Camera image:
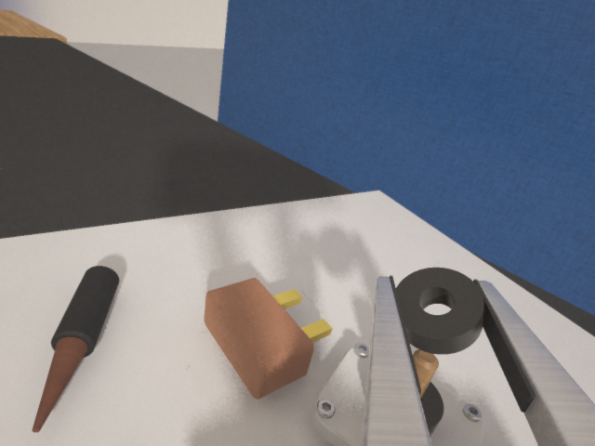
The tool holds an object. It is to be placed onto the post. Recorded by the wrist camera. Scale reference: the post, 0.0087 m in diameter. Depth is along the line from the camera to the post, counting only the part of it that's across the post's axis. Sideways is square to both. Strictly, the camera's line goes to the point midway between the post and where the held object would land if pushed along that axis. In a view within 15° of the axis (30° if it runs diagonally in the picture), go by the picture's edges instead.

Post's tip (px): (427, 356)
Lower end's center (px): (438, 317)
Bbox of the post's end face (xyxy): [419, 349, 436, 363]
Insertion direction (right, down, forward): [-0.18, 0.85, 0.50]
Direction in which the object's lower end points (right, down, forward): [0.29, 0.71, 0.65]
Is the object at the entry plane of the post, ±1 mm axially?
No
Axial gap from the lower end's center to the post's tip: 0.017 m
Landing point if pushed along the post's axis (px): (419, 354)
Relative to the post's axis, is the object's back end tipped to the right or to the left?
Left
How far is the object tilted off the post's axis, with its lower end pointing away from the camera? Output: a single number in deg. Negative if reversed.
+25.7
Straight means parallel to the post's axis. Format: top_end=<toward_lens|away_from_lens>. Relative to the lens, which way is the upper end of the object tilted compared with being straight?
top_end=toward_lens
